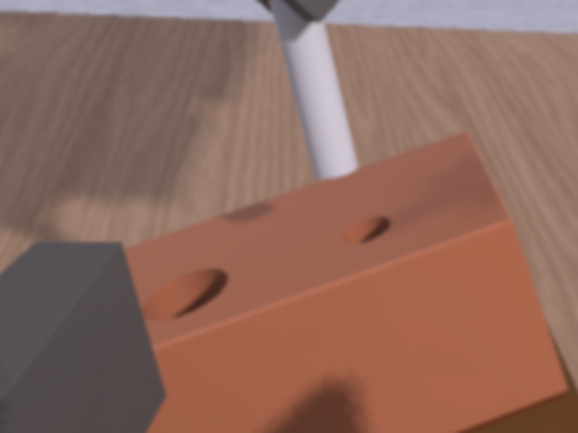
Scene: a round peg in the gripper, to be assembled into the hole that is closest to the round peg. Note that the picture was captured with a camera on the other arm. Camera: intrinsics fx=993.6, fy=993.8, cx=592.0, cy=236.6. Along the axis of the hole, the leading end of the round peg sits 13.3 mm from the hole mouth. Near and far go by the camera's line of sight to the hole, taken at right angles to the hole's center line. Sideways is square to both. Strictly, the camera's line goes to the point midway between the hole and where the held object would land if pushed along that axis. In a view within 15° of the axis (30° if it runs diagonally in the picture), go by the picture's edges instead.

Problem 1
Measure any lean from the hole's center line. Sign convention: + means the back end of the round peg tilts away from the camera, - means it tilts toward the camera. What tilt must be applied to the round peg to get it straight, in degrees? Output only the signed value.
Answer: -4
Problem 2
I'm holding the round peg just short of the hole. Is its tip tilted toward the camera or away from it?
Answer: Toward the camera.
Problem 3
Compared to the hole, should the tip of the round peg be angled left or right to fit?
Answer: Right.
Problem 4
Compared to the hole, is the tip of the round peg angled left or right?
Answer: Left.
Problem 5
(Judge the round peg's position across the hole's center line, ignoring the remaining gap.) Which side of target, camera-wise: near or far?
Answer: Near.
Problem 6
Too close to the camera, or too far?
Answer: Too close.
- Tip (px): (335, 170)
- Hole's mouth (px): (366, 230)
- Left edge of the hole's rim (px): (342, 239)
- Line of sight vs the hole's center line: 65°
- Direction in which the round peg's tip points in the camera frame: [0.13, 0.91, 0.40]
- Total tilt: 9°
